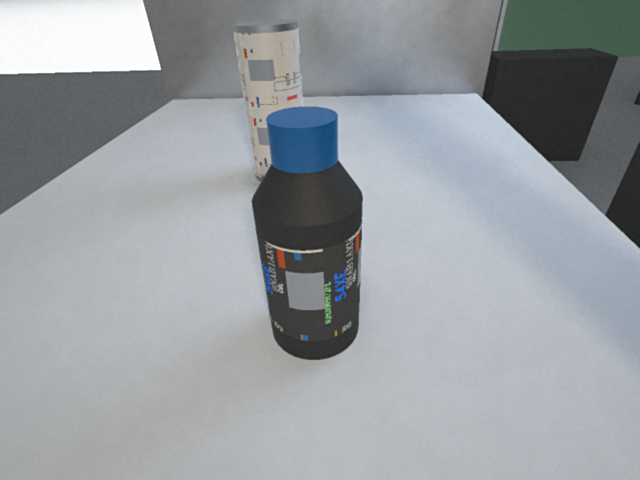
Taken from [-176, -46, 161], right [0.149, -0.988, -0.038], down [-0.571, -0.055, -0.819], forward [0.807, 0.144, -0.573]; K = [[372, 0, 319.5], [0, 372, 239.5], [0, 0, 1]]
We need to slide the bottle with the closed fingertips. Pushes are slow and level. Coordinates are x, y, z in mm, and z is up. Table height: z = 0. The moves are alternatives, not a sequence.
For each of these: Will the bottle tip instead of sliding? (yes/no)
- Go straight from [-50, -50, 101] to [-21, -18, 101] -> yes
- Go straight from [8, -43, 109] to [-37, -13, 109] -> yes
